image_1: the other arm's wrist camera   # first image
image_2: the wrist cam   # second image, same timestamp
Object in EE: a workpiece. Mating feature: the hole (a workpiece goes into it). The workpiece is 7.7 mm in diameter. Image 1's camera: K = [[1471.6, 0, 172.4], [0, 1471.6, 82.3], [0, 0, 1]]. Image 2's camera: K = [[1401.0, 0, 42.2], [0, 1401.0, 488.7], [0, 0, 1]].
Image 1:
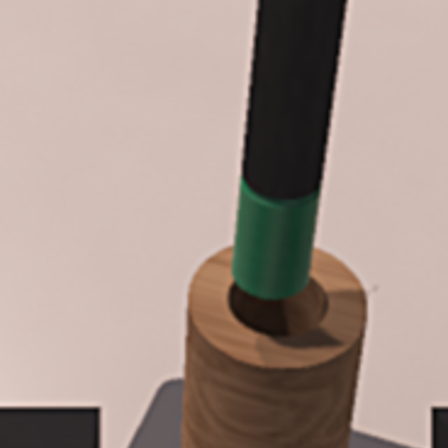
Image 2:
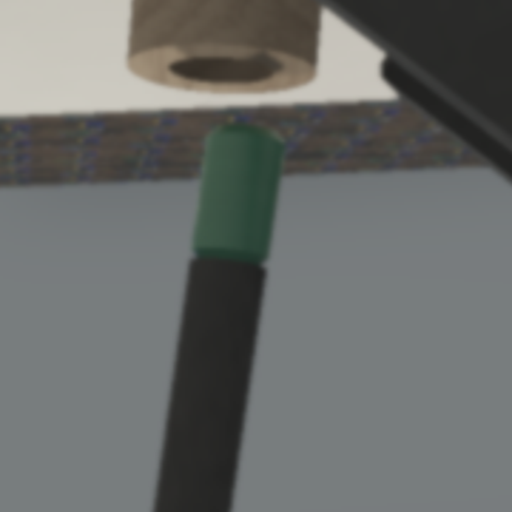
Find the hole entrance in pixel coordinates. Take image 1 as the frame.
(277, 300)

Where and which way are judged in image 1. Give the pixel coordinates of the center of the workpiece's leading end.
(269, 280)

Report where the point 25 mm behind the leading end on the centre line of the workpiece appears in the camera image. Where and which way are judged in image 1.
(294, 64)

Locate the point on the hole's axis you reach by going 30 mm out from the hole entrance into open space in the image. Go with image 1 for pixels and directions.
(300, 59)

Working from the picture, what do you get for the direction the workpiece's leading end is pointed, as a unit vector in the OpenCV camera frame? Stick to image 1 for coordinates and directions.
[-0.05, 0.83, 0.55]

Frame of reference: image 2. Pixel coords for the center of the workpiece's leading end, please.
(247, 131)

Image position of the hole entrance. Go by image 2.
(220, 70)

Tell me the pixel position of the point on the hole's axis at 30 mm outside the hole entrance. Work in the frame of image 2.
(194, 382)

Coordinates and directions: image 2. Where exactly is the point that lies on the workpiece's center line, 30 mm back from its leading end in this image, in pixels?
(202, 439)

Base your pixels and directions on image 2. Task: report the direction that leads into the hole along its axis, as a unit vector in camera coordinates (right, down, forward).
[0.08, -1.00, -0.05]

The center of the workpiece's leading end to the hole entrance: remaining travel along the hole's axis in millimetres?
6 mm

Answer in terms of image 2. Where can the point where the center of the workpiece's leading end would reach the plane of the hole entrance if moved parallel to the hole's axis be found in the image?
(252, 73)

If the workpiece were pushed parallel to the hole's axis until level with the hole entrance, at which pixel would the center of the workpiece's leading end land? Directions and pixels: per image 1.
(265, 320)

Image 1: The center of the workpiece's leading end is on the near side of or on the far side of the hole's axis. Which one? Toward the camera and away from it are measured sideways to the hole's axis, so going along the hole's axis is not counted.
near side

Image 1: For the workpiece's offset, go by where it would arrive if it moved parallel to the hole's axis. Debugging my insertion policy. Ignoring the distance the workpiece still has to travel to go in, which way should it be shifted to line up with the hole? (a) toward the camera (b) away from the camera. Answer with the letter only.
b

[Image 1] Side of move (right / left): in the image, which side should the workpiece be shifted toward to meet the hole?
Right

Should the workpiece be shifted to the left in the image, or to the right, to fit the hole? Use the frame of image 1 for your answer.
It should be shifted to the right.

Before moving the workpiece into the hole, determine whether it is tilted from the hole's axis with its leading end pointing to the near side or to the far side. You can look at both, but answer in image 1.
near side

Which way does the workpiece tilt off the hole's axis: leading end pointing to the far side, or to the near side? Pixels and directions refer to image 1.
near side
